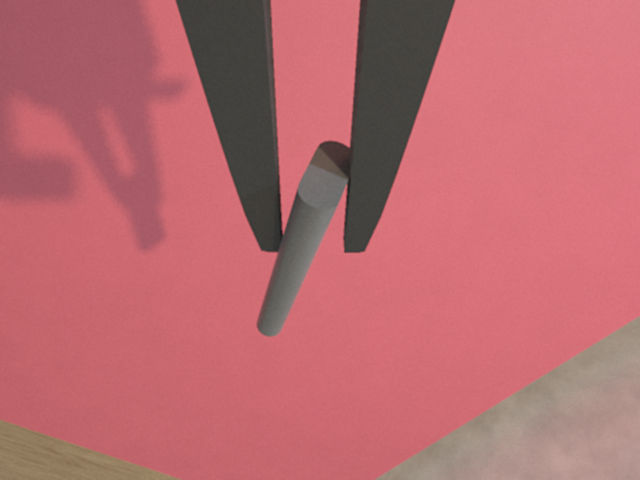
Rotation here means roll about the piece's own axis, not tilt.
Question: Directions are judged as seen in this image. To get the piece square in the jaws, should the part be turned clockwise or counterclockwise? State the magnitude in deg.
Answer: 18° counterclockwise
